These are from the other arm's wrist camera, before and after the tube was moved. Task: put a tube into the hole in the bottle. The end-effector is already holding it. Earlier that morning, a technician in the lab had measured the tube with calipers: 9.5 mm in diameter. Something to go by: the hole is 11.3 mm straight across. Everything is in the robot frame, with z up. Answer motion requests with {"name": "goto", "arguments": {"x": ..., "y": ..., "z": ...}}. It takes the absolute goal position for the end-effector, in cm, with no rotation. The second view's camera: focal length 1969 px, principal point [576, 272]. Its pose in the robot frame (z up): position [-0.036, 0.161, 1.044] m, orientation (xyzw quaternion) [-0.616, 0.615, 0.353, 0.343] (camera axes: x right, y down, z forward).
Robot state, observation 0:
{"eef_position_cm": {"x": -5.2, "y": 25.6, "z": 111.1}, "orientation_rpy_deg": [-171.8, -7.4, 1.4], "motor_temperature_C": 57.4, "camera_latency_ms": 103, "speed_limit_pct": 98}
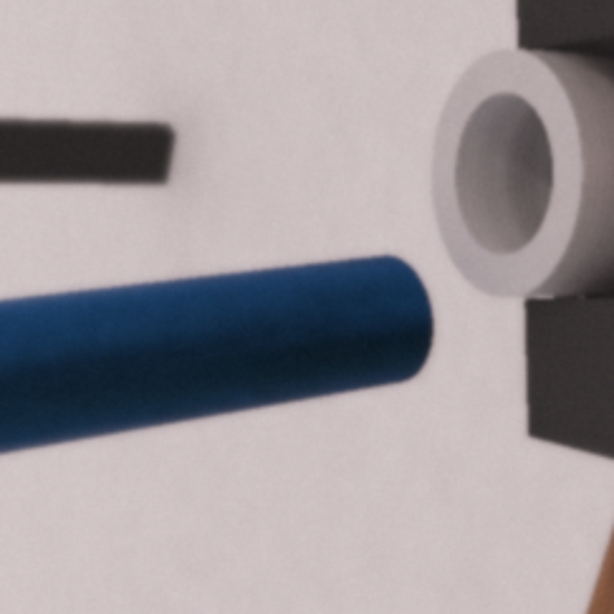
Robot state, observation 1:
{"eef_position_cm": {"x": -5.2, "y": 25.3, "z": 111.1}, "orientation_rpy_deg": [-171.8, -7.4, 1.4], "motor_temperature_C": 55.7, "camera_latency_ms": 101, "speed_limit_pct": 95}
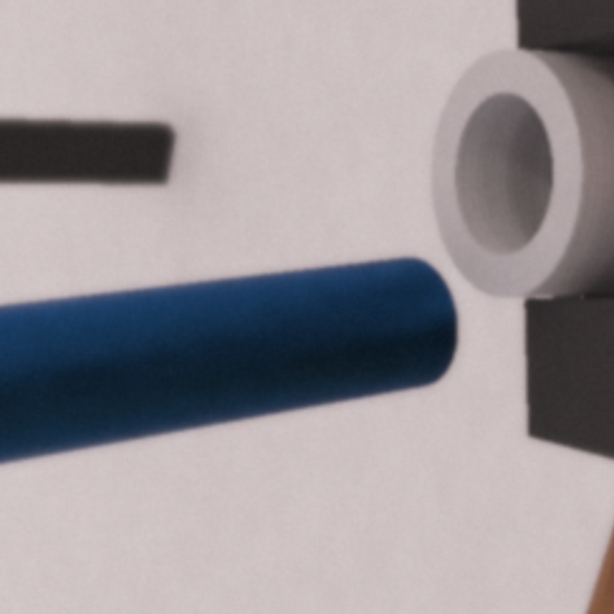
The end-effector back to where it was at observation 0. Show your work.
Now at {"x": -5.2, "y": 25.3, "z": 111.1}
Move by {"x": 0.0, "y": 0.3, "z": 0.0}
x: -5.2 + 0.0 = -5.2
y: 25.3 + 0.3 = 25.6
z: 111.1 + 0.0 = 111.1
So: {"name": "goto", "arguments": {"x": -5.2, "y": 25.6, "z": 111.1}}
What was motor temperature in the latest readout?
55.7 C
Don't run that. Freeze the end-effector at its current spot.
{"name": "goto", "arguments": {"x": -5.2, "y": 25.3, "z": 111.1}}
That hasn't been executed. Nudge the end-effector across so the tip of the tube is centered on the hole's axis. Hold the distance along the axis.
{"name": "goto", "arguments": {"x": -4.2, "y": 24.5, "z": 111.0}}
